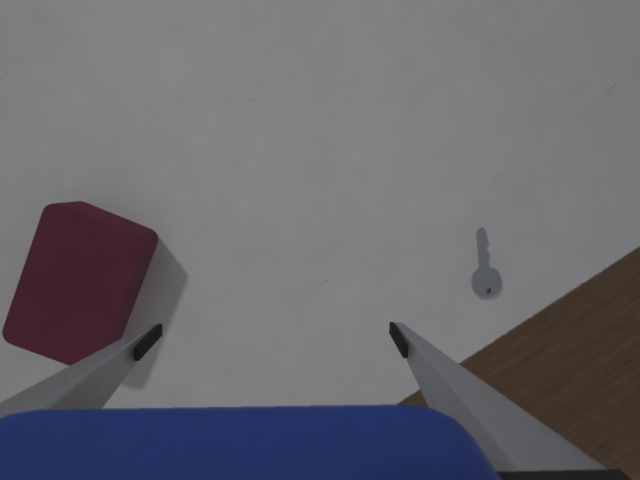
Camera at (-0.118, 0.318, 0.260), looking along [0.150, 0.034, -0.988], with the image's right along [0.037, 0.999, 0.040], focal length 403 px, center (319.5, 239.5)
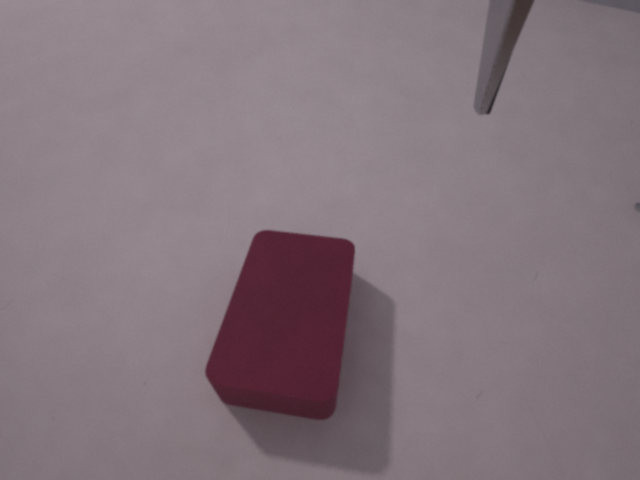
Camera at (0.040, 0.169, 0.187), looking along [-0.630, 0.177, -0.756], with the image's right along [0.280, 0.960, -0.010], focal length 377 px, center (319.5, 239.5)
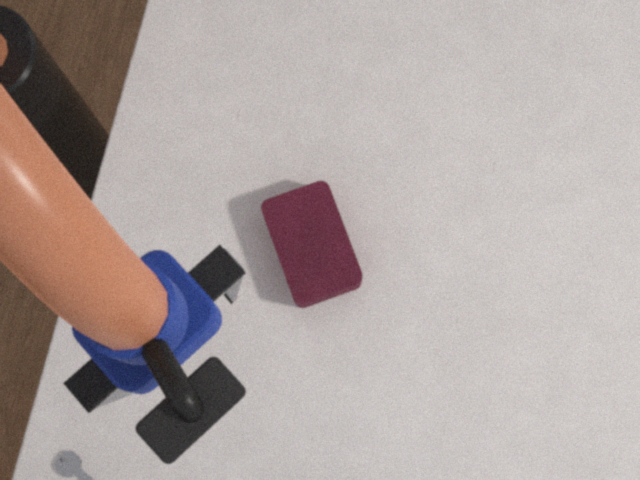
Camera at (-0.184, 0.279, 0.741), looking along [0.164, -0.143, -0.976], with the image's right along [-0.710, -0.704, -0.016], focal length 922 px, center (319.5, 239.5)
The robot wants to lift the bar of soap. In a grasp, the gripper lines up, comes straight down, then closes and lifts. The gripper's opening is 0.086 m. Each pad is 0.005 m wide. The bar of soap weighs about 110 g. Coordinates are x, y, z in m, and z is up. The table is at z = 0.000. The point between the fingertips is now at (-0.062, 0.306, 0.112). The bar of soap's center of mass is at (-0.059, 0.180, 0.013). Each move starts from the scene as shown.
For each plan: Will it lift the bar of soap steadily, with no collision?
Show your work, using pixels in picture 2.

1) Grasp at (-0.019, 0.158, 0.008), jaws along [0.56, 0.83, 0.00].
Open fingertips: (181, 378) and (356, 439)
Their height above the table: 0.008 m
Way in: clear.
The fingers overlap it by 0.018 m from their tips.
They meet a corner or a slope.
That's too steep for friction to hold.
Answer: No

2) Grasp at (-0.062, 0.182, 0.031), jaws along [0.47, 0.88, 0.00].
Open fingertips: (208, 276) and (378, 305)
Their height above the table: 0.031 m
Way in: clear.
Between the pads: nothing. They close 0.005 m short of it.
Answer: No
